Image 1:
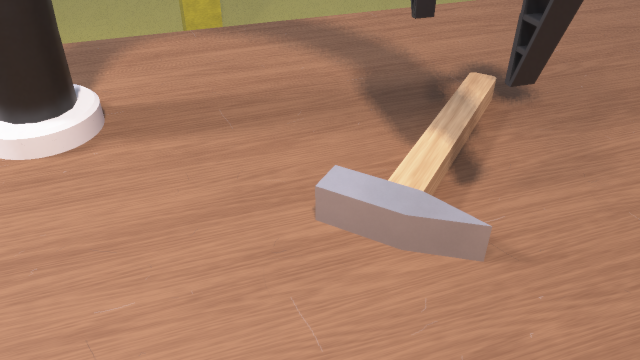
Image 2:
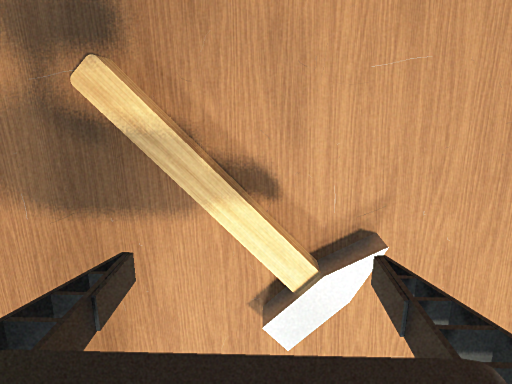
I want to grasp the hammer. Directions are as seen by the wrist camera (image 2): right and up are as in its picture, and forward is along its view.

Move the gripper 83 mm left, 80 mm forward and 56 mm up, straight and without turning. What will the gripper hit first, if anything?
The hammer

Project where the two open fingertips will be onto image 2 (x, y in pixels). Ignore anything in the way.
[52, 159] and [207, 159]

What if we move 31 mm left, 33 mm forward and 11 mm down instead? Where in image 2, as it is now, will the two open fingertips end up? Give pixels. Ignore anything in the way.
[98, 273] and [292, 276]

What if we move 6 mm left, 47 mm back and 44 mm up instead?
[63, 157] and [405, 158]

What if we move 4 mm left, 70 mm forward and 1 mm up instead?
[166, 242] and [329, 244]

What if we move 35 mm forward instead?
[157, 252] and [350, 255]
